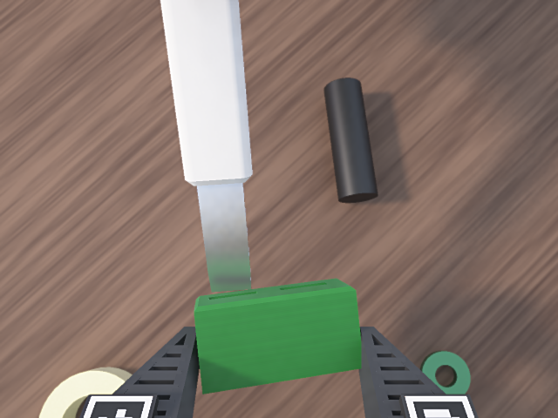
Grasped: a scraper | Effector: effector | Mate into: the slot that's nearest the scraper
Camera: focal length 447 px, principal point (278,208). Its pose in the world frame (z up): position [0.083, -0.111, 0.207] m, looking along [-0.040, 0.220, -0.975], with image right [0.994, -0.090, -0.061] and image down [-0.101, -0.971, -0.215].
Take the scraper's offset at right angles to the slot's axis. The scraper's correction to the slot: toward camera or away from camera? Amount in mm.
Toward camera, 5.2 mm.
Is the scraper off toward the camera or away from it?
away
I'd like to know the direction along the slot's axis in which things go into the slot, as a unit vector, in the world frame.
[0.00, -0.97, -0.24]
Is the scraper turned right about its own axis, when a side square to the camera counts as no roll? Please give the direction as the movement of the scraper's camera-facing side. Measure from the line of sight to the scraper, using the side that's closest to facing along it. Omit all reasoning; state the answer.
No
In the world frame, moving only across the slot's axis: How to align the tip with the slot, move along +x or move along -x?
+x
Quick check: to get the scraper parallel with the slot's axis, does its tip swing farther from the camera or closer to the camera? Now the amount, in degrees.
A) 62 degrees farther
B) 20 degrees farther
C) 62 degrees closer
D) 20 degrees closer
D
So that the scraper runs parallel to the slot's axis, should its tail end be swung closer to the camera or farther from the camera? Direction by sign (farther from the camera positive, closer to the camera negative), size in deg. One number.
20
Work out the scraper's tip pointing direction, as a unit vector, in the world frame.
[-0.05, -0.83, -0.55]
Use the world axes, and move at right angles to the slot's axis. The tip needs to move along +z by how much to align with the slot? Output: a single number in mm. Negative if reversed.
4.9
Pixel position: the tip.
(231,290)
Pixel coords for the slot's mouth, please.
(233,295)
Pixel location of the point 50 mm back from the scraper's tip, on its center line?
(214,134)
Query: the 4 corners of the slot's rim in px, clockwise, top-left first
(208,297), (256,291), (257,293), (208,299)
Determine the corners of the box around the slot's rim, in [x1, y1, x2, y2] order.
[208, 291, 257, 299]
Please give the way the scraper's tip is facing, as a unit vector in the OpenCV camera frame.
[0.06, 0.93, 0.35]
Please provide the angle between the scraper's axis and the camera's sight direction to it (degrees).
60 degrees
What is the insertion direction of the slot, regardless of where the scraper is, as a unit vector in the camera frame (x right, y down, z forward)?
[0.10, 0.99, 0.02]
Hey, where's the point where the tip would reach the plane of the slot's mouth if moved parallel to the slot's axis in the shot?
(231,292)
